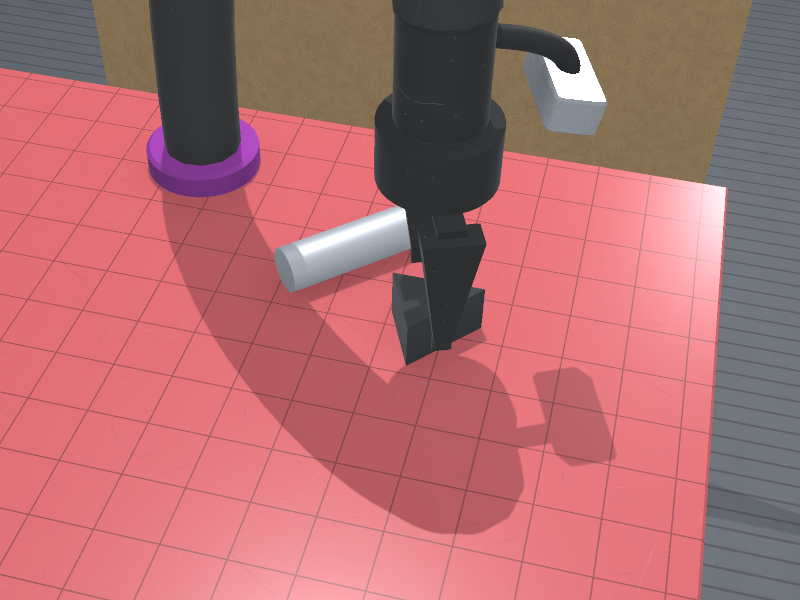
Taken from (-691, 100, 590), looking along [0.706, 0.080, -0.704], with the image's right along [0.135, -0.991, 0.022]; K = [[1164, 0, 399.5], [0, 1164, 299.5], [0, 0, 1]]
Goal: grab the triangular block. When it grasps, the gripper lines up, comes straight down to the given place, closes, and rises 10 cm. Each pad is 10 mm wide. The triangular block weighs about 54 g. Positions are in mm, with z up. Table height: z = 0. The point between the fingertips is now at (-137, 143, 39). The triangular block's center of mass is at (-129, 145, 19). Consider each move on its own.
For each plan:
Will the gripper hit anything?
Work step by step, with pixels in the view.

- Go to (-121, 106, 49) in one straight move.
Path of the gripper's tip: (430, 302) to (487, 282)
Height above the table: 39 mm to 49 mm
Nothing is in the way.
Answer: No

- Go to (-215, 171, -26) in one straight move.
Path of the gripper's tip: (430, 302) to (369, 449)
Height above the table: 39 mm to -26 mm
After 15 mm, a finger hits the triangular block at (403, 274).
Answer: Yes

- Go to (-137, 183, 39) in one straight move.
Path of the gripper's tip: (430, 302) to (371, 296)
Height above the table: 39 mm to 39 mm
Nothing is in the way.
Answer: No

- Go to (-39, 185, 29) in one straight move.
Path of the gripper's tip: (430, 302) to (388, 213)
Height above the table: 39 mm to 29 mm
After 25 mm, a finger hits the triangular block at (420, 320).
Answer: Yes
